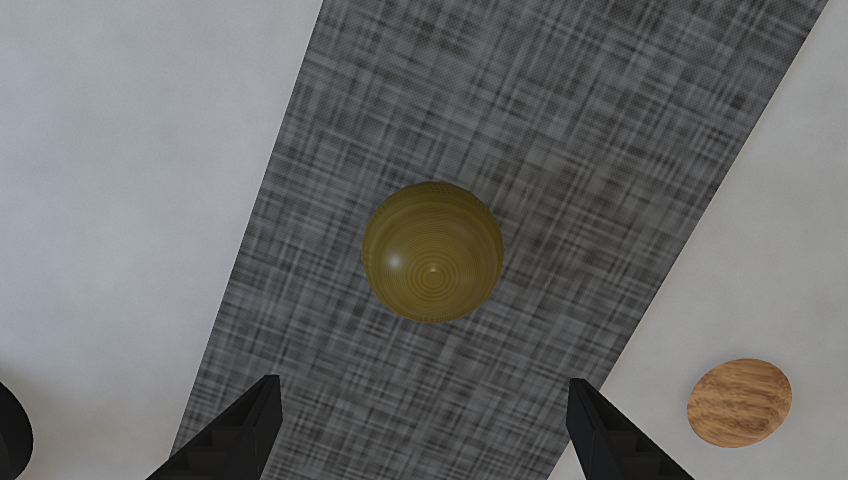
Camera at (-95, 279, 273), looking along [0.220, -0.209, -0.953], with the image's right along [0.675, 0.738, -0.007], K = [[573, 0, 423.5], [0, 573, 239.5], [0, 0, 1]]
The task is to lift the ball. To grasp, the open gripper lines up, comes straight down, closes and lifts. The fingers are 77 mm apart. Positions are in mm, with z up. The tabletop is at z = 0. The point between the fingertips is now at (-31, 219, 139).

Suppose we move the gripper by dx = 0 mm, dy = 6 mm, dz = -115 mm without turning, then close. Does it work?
Yes
